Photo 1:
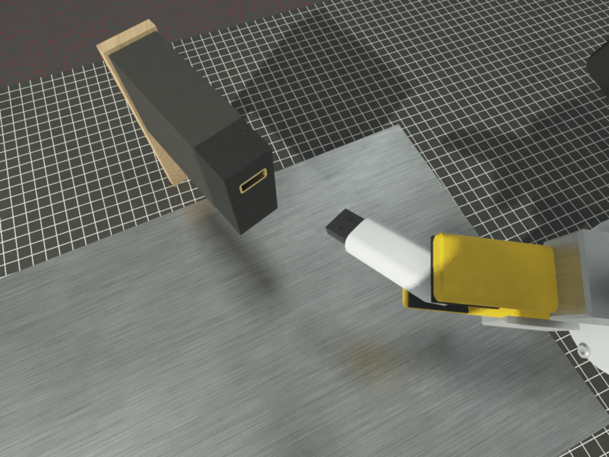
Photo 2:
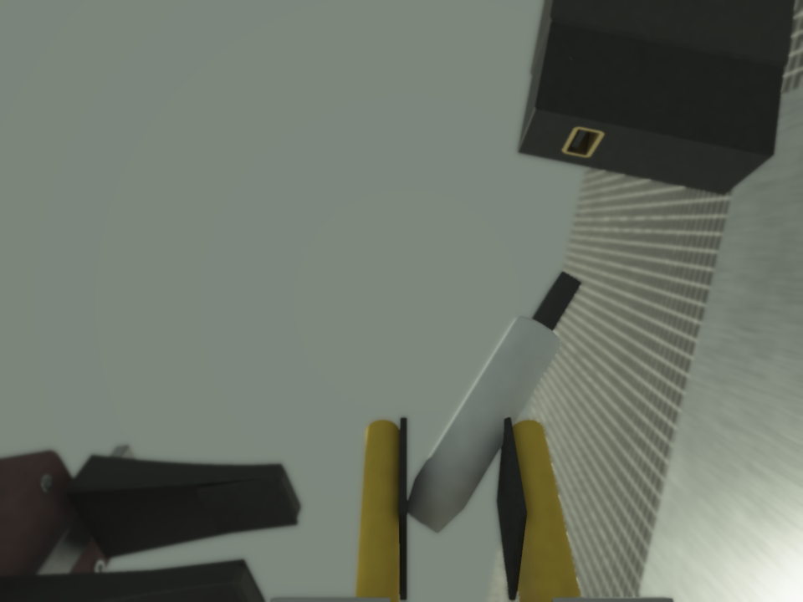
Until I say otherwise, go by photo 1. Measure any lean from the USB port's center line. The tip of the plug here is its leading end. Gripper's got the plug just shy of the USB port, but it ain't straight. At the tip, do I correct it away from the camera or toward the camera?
Toward
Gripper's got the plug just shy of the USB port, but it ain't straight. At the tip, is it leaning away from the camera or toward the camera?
Away
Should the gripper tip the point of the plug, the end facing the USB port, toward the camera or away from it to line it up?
Toward the camera
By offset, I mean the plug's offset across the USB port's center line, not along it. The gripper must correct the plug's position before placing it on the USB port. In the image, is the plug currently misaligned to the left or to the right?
To the right
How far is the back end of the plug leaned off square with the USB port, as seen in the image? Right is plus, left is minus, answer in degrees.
11°
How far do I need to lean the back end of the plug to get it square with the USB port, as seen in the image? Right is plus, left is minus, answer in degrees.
-11°
